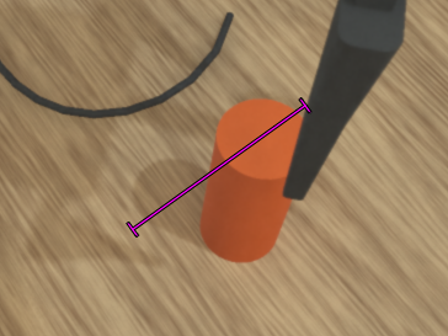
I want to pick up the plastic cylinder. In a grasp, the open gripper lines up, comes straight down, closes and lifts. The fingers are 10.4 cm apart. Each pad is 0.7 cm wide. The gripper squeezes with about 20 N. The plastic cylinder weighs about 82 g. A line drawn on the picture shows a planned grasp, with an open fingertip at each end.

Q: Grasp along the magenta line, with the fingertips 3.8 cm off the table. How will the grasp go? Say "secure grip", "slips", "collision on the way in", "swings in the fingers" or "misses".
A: slips
